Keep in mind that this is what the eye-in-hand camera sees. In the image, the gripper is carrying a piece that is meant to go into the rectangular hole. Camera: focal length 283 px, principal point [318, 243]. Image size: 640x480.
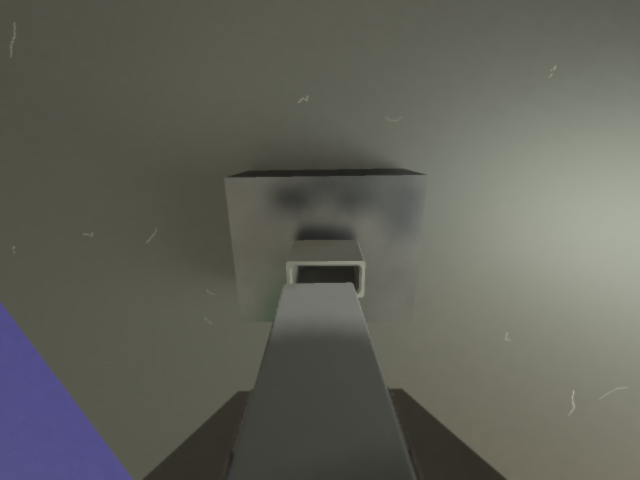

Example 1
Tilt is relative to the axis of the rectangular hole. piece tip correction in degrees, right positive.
2
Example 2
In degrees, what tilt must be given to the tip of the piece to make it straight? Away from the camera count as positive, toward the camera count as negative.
-4°
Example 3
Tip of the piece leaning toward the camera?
No
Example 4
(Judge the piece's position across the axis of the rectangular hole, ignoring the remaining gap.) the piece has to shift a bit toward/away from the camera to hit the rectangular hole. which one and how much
toward, 1.5 mm
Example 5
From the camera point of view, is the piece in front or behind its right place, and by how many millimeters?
Behind, 1.5 mm
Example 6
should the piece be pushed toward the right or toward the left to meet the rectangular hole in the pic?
toward the right
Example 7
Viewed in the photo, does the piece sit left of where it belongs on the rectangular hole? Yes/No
Yes
